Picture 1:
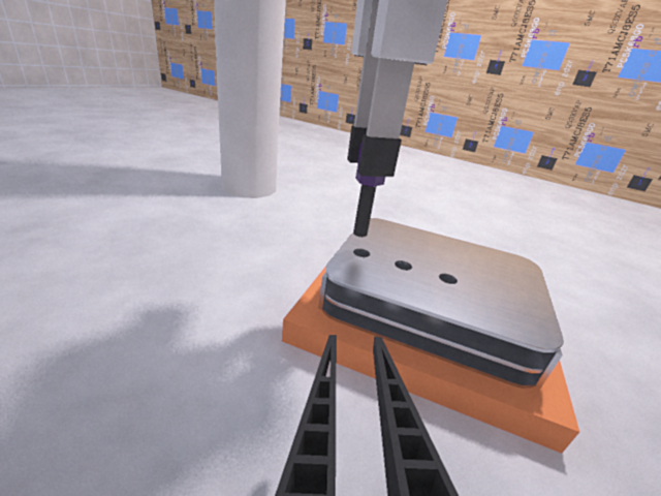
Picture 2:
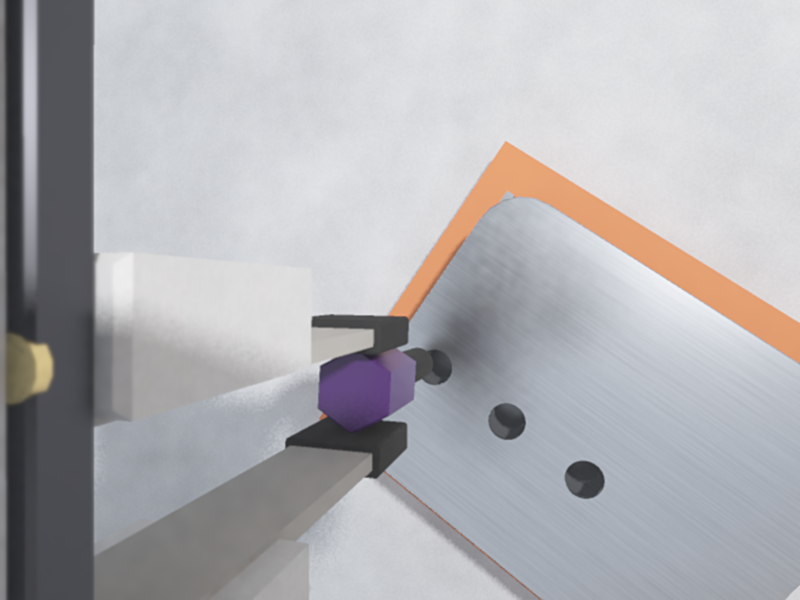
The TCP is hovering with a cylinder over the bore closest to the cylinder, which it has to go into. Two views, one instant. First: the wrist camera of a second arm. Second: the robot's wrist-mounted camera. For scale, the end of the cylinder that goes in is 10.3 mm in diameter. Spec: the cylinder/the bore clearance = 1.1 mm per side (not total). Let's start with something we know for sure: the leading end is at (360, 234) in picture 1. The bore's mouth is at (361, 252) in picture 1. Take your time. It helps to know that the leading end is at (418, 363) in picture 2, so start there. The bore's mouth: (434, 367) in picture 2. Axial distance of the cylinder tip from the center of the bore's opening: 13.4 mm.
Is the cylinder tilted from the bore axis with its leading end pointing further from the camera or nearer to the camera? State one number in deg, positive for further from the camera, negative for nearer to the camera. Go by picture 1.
-1
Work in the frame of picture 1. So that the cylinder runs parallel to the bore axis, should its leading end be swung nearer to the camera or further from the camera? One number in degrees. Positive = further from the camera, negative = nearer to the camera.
+1
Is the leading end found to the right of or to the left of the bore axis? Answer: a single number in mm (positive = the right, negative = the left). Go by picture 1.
-3.5
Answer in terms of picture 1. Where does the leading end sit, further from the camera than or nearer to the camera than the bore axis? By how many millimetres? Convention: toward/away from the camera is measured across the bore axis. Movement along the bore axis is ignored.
Further, 1.9 mm
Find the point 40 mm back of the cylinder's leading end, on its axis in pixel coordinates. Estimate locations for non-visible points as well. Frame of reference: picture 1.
(370, 179)
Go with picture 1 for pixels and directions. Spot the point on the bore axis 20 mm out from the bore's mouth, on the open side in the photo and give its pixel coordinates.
(366, 228)
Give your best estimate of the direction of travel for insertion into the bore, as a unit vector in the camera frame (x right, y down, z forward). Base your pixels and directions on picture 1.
[-0.11, 0.86, 0.50]
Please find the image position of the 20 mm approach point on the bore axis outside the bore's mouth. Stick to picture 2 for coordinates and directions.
(420, 375)
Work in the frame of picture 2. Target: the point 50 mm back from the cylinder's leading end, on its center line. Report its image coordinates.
(369, 383)
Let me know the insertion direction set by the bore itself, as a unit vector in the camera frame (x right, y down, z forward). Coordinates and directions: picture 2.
[0.27, -0.02, 0.96]
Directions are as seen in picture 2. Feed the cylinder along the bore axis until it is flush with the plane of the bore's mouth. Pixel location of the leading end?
(427, 358)
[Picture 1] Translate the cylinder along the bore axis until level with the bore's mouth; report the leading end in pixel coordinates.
(357, 250)
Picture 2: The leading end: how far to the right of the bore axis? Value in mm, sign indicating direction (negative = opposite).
-2.6
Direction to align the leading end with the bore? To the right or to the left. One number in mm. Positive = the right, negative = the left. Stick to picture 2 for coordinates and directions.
+2.6
